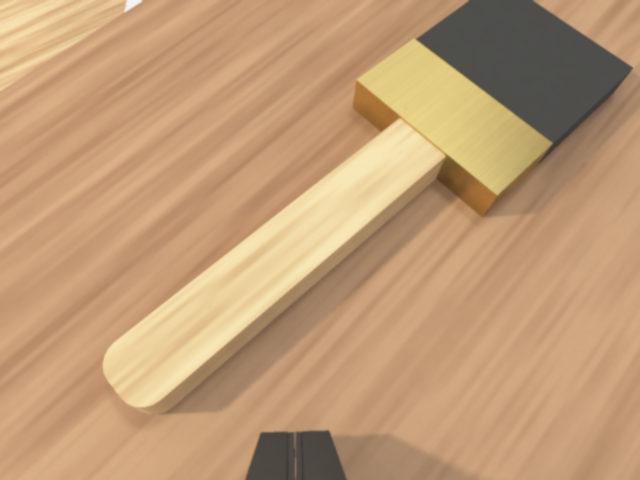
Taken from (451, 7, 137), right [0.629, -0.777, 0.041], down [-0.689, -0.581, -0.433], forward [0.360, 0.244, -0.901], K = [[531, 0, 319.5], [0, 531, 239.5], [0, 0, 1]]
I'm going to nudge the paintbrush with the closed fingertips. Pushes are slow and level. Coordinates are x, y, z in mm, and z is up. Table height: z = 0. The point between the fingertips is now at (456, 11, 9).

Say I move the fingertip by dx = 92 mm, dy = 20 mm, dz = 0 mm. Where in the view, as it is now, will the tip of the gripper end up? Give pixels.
(445, 151)

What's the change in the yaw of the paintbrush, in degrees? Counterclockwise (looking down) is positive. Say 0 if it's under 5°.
0

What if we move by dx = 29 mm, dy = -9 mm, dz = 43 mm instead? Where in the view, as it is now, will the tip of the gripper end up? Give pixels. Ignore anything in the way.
(449, 330)

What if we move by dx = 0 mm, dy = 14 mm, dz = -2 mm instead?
(248, 418)
